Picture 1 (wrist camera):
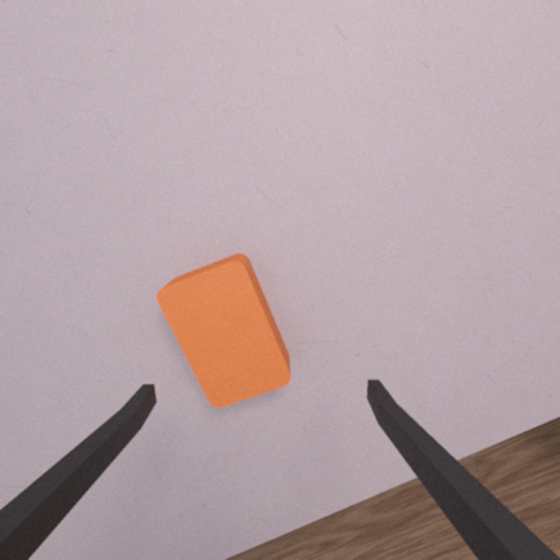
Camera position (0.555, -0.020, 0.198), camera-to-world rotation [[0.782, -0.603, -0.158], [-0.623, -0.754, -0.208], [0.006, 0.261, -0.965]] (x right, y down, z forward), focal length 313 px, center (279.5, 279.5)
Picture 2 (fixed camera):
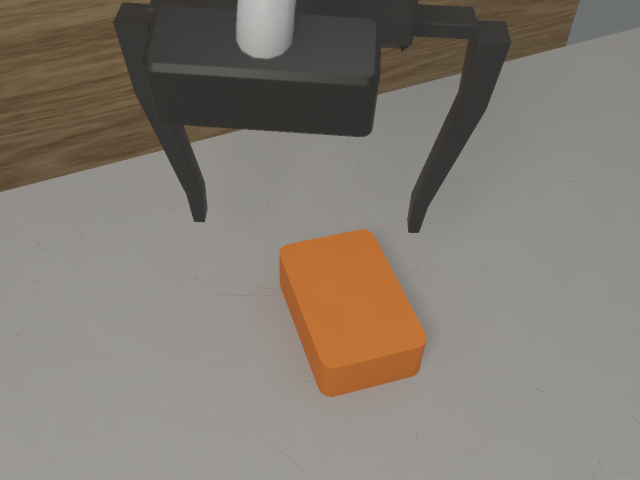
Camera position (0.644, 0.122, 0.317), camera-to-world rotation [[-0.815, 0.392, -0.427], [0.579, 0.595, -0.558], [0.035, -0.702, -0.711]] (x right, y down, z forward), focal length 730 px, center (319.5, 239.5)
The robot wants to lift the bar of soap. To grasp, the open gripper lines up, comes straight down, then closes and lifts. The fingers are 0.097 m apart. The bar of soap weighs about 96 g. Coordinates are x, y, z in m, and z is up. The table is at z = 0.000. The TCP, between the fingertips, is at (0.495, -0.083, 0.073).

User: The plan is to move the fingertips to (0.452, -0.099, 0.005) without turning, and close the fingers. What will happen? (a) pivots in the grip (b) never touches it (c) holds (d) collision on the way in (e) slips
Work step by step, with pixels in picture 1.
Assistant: Open fingertips: (164, 382) and (302, 379)
Their height above the table: 0.005 m
Way in: clear.
The fingers overlap it by 0.020 m from their tips.
They meet a corner or a slope.
That's too steep for friction to hold.
Answer: e

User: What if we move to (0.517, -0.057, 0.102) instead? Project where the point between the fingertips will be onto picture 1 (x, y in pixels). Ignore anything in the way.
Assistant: (257, 354)

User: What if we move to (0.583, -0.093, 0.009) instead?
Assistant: (387, 261)
